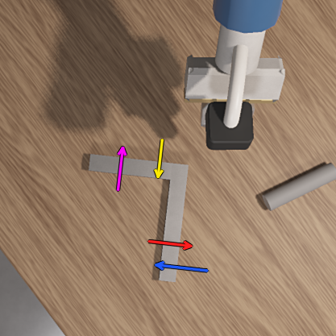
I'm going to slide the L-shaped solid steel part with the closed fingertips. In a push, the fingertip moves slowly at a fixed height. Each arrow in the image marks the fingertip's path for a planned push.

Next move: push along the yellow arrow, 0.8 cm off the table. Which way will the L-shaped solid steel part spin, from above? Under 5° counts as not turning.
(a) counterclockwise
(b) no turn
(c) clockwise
b
